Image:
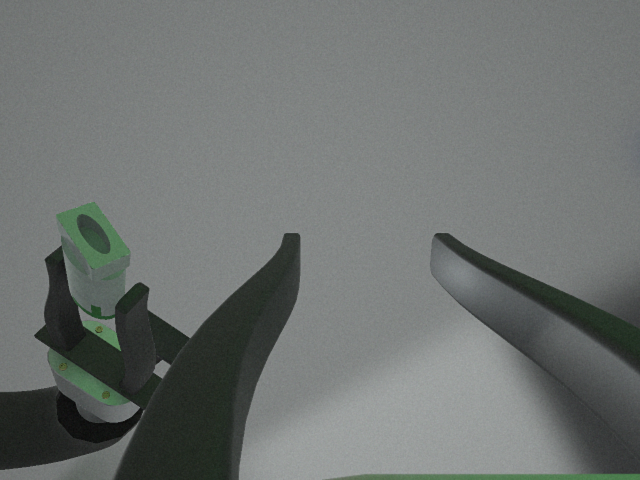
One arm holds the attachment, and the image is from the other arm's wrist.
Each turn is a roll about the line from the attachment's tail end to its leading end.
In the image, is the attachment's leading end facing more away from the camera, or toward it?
toward

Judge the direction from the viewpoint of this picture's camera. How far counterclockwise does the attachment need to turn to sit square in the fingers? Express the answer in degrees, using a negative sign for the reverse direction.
20.5
